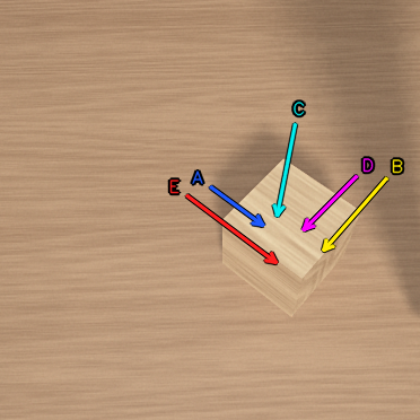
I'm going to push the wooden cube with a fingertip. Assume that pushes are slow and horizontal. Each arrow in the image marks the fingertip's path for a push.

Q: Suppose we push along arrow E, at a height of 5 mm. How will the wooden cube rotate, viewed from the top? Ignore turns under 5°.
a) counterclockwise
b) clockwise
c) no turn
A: a

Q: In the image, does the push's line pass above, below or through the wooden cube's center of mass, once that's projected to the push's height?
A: Below it

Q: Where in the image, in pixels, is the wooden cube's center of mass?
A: (287, 238)

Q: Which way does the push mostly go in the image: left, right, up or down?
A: right

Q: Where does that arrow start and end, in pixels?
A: From (187, 195) to (275, 262)
